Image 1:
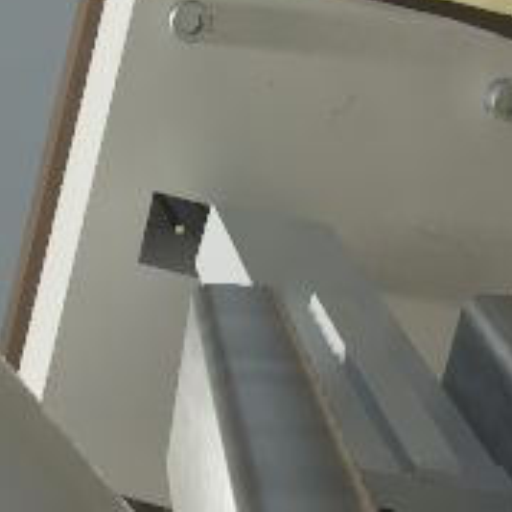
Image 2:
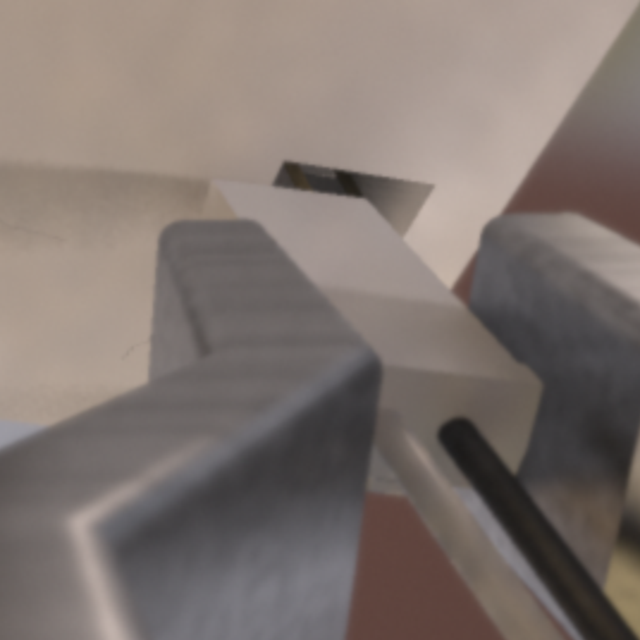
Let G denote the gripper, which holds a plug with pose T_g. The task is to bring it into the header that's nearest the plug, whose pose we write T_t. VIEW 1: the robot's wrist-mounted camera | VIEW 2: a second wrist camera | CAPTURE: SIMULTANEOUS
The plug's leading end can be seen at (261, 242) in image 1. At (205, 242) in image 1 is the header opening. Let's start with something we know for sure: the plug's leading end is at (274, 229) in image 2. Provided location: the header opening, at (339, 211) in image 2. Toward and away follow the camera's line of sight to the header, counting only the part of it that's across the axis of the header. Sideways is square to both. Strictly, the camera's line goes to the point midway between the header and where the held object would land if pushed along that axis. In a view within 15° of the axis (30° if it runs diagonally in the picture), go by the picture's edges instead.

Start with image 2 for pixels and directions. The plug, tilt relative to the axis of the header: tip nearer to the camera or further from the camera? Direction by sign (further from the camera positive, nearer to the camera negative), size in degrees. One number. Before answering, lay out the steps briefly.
Tip at (274, 229)
20 mm back along its center line: (383, 378)
If it were straight, that would be at (369, 437)
The difference has a component of 43.0 px nearer to the camera
At about 11.06 px/mm, that's 43.0 / 11.06 = 3.9 mm
Its rear end leans asin(3.9 / 20) = 11° that way, so its tip points further from the camera
So: 11
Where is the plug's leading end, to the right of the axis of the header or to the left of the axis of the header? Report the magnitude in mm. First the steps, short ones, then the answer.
Tip at (274, 229), header at (339, 211)
Gap along the axis ≈ 1.0 mm
Pushed straight in, it lands at (270, 220)
Its miss has a component of 66.1 px to the left
Scale that way ≈ 14.42 px/mm
Offset = 66.1 / 14.42 = 4.6 mm
So: left, 4.6 mm
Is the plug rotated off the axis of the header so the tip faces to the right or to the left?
left
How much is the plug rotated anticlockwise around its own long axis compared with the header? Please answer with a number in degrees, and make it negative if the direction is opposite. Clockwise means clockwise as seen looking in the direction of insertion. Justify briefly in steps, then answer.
Across its tip, its midline runs from (261, 269) to (287, 187)
Matched to the header, that would run from (259, 269) to (290, 187)
So it's rolled about 3° anticlockwise
So: 3
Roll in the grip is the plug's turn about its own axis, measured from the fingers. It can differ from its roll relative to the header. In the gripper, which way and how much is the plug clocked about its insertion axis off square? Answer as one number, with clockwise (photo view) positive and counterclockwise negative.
9°
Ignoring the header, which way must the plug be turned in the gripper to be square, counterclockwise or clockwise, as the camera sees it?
It must be turned counterclockwise in the gripper.
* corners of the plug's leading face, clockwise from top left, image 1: (211, 200), (330, 222), (310, 283), (193, 262)
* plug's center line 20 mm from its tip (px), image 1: (374, 450)
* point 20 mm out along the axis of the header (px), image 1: (297, 386)
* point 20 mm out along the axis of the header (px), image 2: (447, 414)
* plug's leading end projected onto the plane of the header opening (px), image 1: (257, 237)
